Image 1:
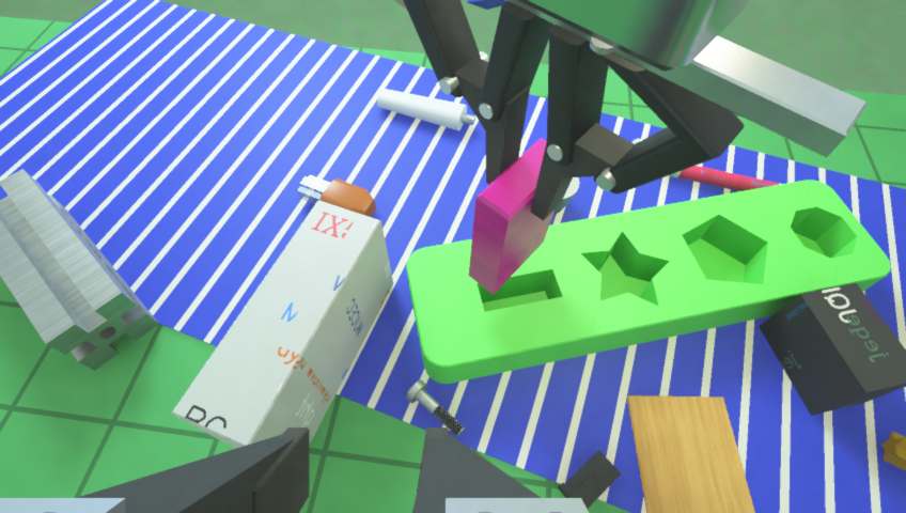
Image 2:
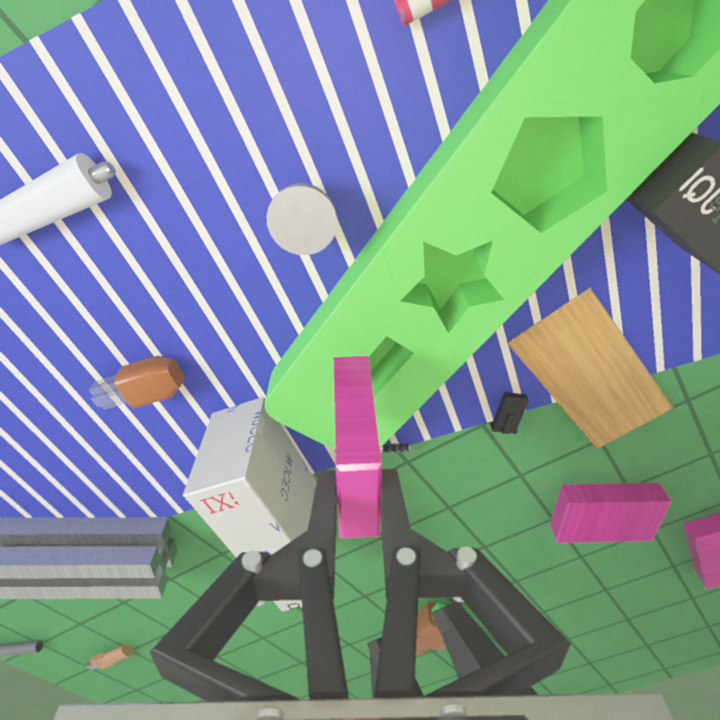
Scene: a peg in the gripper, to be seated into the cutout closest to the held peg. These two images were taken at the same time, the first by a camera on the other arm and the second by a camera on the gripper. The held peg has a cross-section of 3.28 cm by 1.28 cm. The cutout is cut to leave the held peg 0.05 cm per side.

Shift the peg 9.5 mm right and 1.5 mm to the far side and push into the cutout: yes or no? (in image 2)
No. Swing the peg's back end 2° left, pivoting on its tip. Turn it 36° clockwise, as seen from its back end. Then make that move, and slide it straight in.

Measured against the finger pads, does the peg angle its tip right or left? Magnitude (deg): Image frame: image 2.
2° left
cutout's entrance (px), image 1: (519, 289)
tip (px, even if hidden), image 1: (506, 259)
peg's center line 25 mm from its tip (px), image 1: (514, 226)
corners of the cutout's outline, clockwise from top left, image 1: (476, 283), (552, 268), (562, 296), (484, 311)
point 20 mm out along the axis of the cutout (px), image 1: (525, 265)
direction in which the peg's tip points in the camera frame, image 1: [-0.02, 0.49, 0.87]
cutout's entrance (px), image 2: (375, 373)
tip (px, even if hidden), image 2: (351, 389)
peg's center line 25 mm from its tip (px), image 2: (354, 435)
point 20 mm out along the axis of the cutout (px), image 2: (377, 404)
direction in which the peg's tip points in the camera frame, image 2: [-0.06, -0.58, 0.81]
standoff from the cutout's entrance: 12.3 mm
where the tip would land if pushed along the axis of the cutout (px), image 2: (351, 371)
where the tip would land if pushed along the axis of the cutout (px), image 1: (503, 274)

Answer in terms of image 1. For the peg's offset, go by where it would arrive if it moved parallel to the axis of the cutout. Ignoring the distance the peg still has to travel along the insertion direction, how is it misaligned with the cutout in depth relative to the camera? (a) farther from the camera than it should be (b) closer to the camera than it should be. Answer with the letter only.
a
